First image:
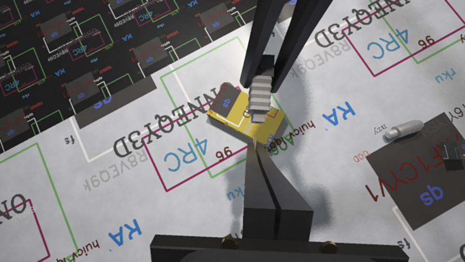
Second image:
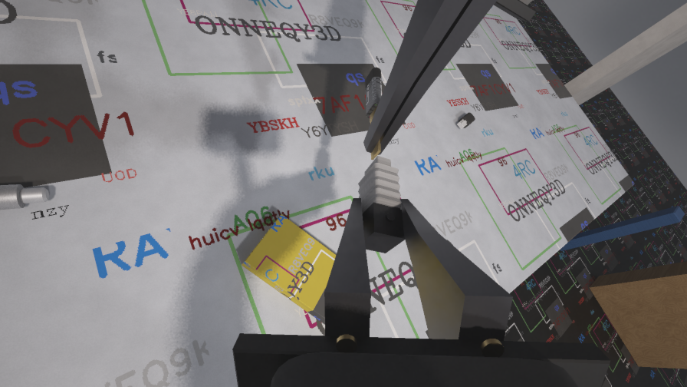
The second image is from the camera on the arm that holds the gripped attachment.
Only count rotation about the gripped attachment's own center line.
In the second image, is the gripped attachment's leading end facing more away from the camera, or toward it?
away

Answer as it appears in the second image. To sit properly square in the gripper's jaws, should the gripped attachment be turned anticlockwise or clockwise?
anticlockwise

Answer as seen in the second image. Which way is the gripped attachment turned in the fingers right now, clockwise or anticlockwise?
clockwise

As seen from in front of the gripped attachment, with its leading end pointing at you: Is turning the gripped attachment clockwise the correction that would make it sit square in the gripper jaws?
yes

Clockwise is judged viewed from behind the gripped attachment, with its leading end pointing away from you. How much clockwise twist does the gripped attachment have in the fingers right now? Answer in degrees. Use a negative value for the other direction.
24
